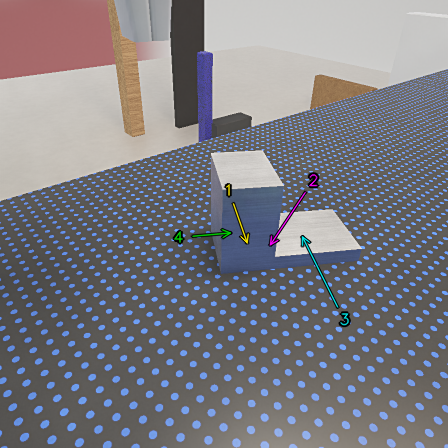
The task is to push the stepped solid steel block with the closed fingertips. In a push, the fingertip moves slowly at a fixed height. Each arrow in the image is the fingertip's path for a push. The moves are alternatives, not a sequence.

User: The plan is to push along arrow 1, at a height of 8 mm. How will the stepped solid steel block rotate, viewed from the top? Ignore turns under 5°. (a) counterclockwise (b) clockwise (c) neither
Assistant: a

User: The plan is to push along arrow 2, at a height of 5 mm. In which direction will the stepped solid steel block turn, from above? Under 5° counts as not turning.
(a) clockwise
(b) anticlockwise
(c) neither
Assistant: a
